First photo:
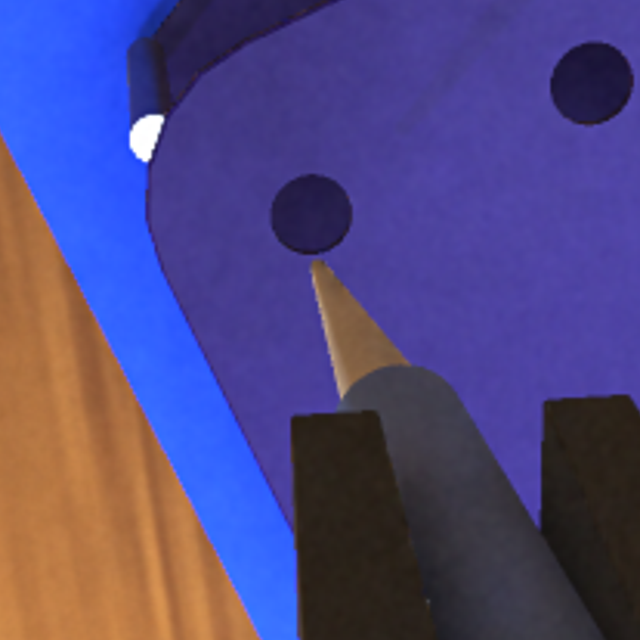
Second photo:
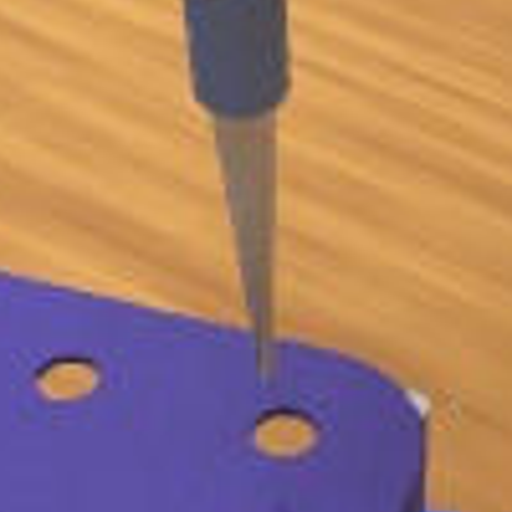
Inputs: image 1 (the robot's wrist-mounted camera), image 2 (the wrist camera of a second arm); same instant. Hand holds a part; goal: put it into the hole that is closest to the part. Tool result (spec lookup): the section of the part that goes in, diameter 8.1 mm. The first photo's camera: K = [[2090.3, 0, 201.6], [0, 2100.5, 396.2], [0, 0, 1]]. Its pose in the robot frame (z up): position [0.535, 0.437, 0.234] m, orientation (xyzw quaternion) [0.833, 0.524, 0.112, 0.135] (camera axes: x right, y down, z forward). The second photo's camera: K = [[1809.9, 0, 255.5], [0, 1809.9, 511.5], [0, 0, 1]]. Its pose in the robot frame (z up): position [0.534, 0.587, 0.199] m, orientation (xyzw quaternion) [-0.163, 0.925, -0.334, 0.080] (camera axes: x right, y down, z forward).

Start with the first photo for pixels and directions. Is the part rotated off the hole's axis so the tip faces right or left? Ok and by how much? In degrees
left, 2 degrees

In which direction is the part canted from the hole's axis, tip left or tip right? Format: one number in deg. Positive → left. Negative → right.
2

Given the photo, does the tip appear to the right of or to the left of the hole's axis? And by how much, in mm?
left, 1 mm

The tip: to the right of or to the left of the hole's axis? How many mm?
left, 1 mm

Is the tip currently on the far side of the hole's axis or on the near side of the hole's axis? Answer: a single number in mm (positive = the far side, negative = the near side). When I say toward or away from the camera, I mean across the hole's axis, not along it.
3

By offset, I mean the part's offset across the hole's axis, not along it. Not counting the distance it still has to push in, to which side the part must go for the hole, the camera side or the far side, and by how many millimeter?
To the camera side, 3 mm.
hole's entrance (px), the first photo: [311, 215]
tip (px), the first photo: [317, 266]
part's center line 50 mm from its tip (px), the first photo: [402, 435]
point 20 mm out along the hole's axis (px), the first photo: [330, 268]
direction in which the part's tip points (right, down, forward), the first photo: [-0.09, -0.33, 0.94]
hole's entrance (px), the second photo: [284, 431]
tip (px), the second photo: [266, 375]
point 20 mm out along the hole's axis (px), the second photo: [280, 325]
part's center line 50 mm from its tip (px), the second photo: [240, 73]
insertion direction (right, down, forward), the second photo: [0.04, 0.64, 0.76]
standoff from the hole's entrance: 9 mm
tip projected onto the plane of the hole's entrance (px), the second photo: [268, 419]
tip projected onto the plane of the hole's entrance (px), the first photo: [309, 243]

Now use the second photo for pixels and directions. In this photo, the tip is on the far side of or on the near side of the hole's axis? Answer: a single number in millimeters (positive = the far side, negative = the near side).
2
